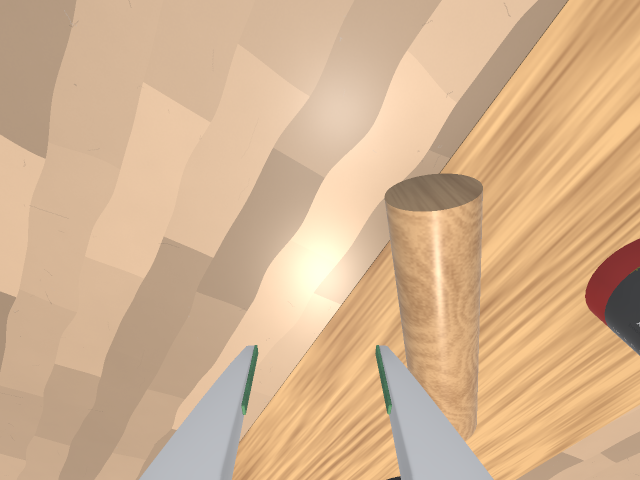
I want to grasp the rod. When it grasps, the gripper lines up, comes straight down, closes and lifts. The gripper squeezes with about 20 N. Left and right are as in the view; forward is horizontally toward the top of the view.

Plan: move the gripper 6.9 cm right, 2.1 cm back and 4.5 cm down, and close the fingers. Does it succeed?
Yes

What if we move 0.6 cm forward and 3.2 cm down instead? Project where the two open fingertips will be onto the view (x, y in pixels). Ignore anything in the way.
(267, 289) and (366, 289)

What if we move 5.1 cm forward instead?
(244, 245) and (388, 245)
